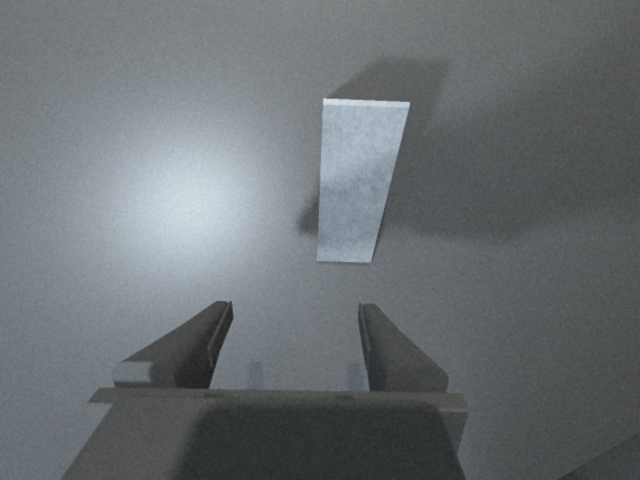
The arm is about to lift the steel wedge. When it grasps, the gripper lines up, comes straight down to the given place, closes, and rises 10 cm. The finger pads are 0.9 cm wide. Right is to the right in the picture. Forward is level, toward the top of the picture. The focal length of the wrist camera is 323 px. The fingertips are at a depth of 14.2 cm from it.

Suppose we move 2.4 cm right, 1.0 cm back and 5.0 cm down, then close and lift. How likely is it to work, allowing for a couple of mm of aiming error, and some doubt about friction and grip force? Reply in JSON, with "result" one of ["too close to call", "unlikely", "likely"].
{"result": "unlikely"}

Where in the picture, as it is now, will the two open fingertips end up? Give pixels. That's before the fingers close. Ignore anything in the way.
(296, 274) and (389, 275)

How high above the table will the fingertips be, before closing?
1.2 cm
